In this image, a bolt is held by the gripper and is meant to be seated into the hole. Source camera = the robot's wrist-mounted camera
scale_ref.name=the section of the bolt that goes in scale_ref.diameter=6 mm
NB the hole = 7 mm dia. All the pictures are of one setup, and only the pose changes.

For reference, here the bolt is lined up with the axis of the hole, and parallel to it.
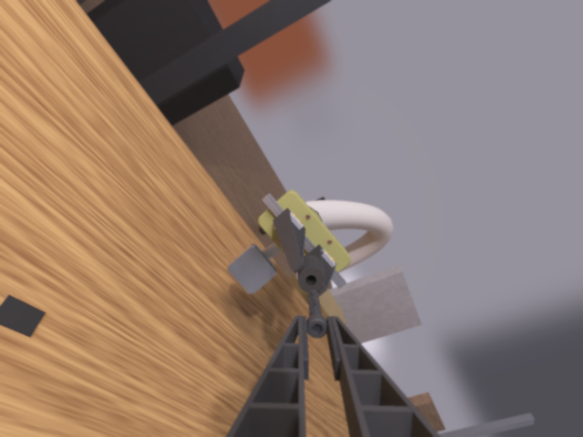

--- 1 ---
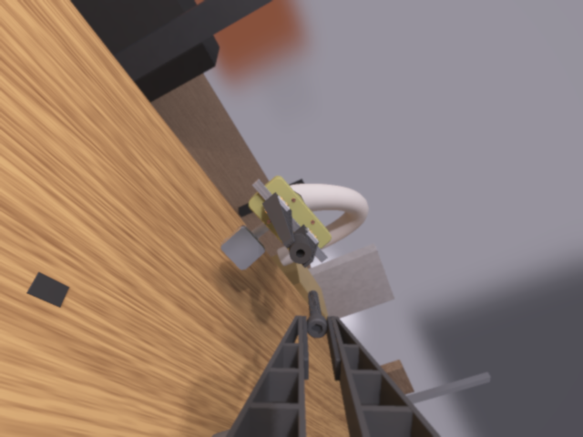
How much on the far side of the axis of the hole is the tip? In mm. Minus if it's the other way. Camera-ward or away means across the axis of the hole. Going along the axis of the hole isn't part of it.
3.1
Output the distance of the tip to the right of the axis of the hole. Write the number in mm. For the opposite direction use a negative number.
1.0
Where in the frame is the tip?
(313, 294)
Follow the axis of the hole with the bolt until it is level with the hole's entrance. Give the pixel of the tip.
(302, 256)

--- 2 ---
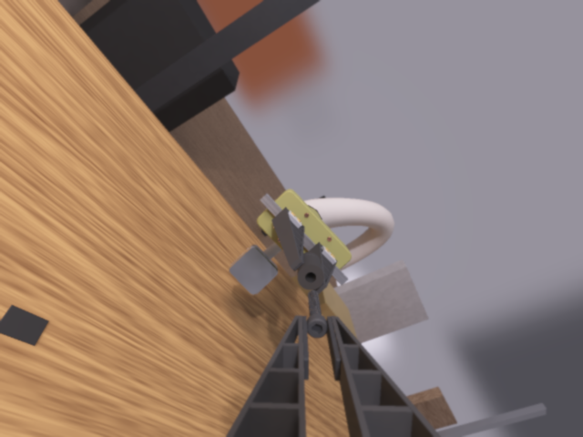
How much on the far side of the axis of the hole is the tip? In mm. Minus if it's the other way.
1.7
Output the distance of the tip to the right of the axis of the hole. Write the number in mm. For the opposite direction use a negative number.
0.0
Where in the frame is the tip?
(313, 294)
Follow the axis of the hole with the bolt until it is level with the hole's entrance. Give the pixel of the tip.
(311, 279)

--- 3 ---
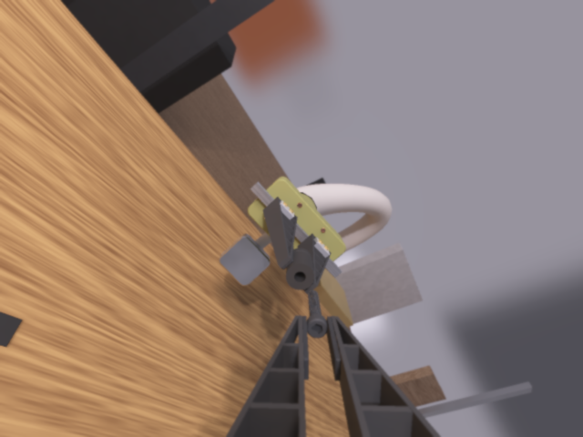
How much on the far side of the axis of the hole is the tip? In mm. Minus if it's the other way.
5.6
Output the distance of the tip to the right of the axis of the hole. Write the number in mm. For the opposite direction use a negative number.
6.7
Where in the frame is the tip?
(313, 294)
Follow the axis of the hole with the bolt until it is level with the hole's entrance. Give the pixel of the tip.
(311, 284)

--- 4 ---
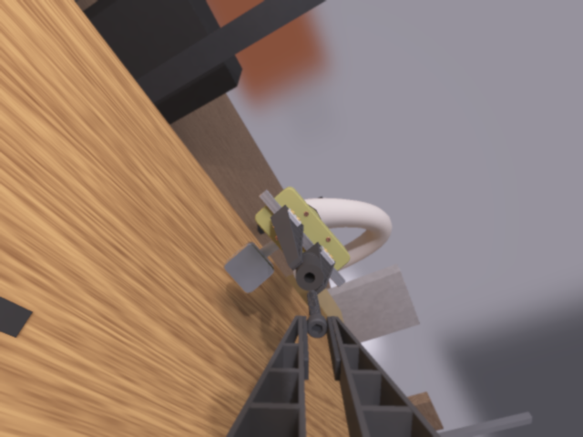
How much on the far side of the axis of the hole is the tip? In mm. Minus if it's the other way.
4.0
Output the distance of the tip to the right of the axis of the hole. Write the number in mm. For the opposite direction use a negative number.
0.2
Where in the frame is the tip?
(312, 294)
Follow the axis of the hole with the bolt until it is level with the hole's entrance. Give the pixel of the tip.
(310, 283)

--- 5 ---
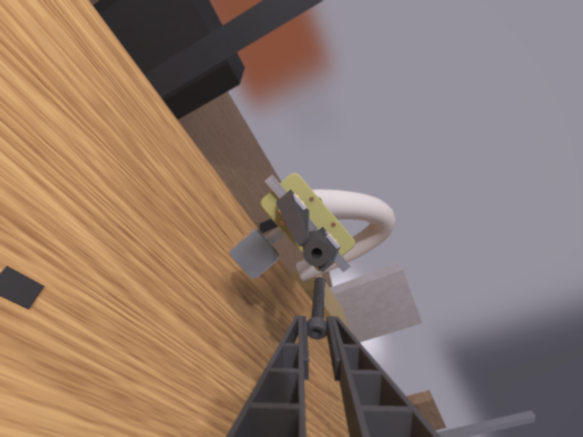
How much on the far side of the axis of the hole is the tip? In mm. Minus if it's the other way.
9.1
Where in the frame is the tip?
(319, 280)
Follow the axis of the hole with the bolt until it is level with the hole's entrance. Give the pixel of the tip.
(317, 267)

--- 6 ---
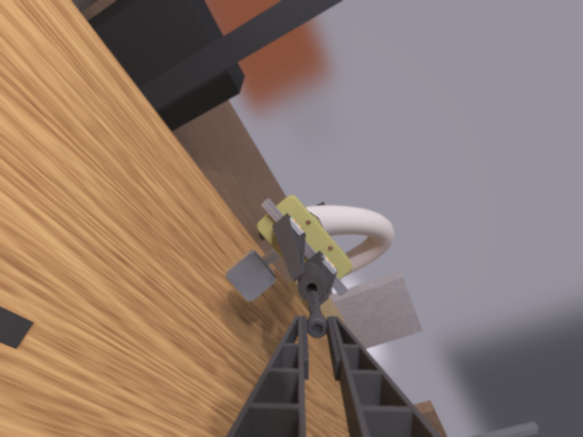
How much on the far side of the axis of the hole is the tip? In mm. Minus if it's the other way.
-1.3
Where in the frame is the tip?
(312, 295)
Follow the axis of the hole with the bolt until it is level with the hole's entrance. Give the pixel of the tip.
(311, 286)
